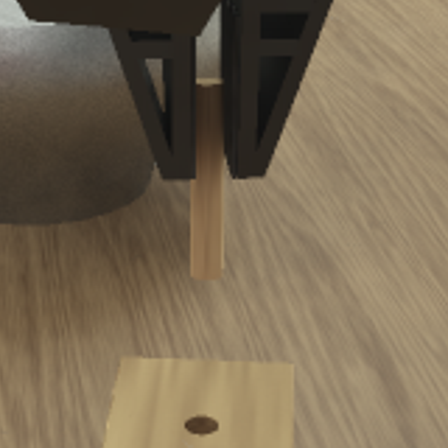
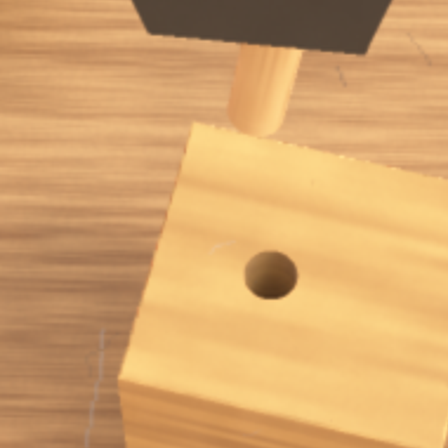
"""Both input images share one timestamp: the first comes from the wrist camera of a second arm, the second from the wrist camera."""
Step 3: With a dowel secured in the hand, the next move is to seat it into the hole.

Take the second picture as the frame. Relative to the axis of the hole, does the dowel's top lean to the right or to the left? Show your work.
Tip at (255, 111)
10 mm back along its center line: (272, 43)
If it were straight, that would be at (258, 41)
The difference has a component of 14.3 px to the right
At about 11.85 px/mm, that's 14.3 / 11.85 = 1.2 mm
Its top leans asin(1.2 / 10) = 7° that way, so its tip points to the left
Final answer: right

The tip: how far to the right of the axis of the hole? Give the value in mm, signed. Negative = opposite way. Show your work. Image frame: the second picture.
Tip at (255, 111), hole at (270, 275)
Gap along the axis ≈ 29.9 mm
Pushed straight in, it lands at (249, 275)
Its miss has a component of 21.2 px to the left
Scale that way ≈ 9.31 px/mm
Offset = 21.2 / 9.31 = 2.3 mm
Final answer: -2.3

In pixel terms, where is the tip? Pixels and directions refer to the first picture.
(206, 274)

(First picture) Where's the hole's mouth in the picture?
(201, 425)

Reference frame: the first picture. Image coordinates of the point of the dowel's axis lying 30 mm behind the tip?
(206, 88)

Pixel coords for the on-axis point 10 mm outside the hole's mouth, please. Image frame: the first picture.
(202, 375)

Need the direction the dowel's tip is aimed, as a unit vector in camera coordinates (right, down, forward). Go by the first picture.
[0.03, 0.88, 0.47]

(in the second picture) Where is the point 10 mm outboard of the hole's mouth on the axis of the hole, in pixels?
(273, 226)

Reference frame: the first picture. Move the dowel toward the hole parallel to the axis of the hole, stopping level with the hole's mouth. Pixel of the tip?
(204, 432)

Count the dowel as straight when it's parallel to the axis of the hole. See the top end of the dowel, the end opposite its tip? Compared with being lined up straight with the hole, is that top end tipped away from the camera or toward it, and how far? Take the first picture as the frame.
Away from the camera, 7 degrees.

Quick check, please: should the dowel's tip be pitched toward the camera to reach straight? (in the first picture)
No
